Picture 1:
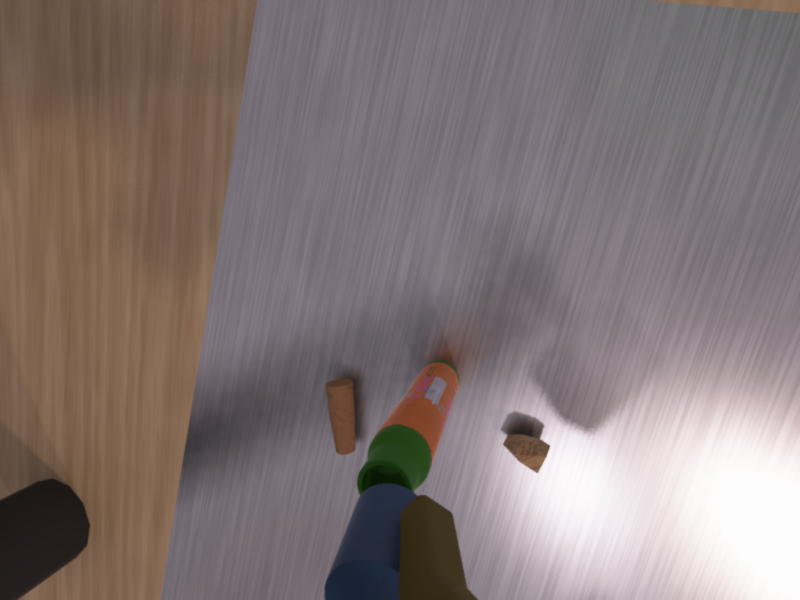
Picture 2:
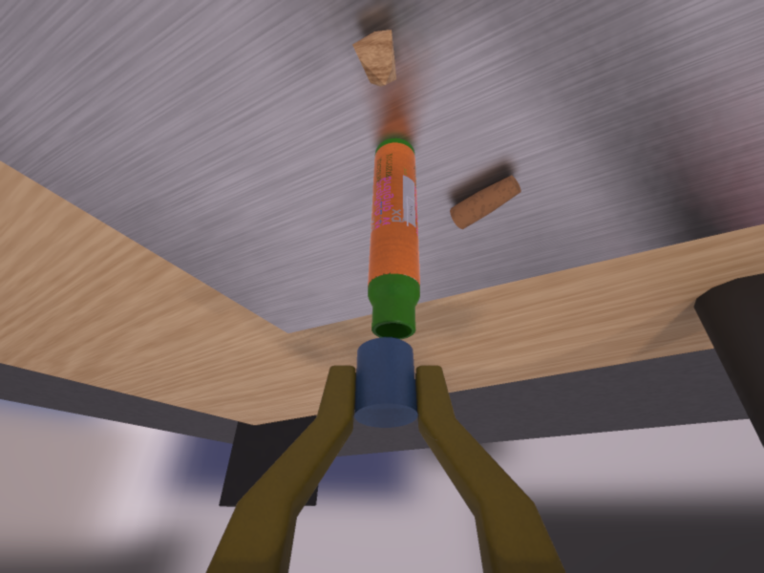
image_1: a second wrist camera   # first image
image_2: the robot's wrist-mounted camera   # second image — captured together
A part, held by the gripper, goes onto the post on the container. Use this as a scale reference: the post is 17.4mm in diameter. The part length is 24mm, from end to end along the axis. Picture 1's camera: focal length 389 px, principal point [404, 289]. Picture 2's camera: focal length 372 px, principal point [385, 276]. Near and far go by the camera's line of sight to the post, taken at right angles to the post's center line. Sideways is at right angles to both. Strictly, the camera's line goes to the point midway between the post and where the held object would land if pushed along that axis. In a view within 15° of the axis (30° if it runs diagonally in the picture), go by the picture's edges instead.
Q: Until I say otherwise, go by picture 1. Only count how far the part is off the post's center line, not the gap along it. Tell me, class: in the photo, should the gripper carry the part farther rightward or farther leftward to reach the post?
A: It should carry it farther leftward.
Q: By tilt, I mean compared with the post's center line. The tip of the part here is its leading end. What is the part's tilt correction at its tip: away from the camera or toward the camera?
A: The tip needs 4° away from the camera.
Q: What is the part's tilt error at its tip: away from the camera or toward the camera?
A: The tip is off by 4° toward the camera.
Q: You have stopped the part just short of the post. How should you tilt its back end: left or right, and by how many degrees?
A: Left, 7°
